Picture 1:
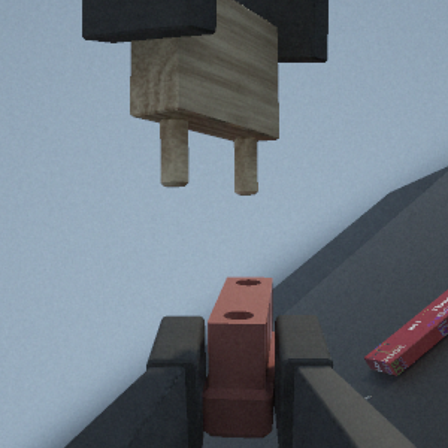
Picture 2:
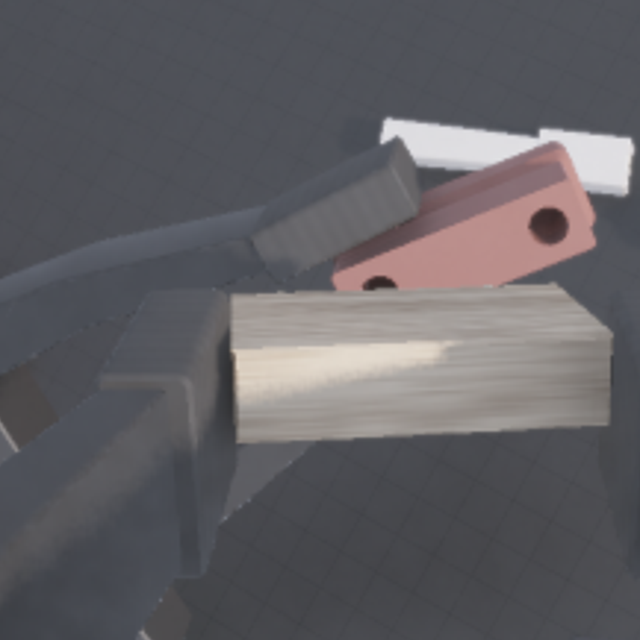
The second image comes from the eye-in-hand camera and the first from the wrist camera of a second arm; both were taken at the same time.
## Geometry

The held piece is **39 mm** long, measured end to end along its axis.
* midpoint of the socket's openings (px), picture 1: (243, 297)
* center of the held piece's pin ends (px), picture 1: (213, 190)
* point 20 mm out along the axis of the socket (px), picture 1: (243, 205)
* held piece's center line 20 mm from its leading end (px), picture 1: (212, 90)
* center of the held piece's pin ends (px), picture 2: (383, 306)
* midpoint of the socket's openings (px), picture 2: (463, 260)
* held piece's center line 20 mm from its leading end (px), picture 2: (403, 344)
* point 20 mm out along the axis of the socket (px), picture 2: (466, 302)
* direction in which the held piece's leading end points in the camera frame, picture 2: [-0.14, -0.26, 0.96]
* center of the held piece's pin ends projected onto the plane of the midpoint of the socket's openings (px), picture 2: (390, 255)
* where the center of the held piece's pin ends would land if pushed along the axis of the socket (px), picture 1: (215, 309)
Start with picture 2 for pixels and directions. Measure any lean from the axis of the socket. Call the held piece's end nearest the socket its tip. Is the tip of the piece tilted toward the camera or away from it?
away
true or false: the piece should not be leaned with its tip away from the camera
true
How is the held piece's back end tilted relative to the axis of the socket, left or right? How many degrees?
9° right
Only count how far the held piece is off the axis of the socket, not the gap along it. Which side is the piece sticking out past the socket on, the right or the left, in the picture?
left
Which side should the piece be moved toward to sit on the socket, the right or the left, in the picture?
right
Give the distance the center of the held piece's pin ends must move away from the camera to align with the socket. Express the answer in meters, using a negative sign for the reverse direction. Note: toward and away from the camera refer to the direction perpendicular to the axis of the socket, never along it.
0.0006
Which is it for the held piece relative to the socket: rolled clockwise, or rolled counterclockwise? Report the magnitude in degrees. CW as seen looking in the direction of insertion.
23° clockwise
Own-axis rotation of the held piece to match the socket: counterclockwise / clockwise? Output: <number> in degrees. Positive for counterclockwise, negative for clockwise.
23
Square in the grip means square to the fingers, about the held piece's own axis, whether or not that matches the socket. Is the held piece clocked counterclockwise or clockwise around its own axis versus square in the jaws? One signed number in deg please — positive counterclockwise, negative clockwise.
0
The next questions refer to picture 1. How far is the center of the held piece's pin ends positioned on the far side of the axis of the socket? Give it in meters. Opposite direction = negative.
-0.0092
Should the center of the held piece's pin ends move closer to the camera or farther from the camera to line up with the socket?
farther
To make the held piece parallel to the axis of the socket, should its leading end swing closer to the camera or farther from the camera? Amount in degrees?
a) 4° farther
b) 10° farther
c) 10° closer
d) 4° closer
b
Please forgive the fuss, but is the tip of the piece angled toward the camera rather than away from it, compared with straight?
Yes
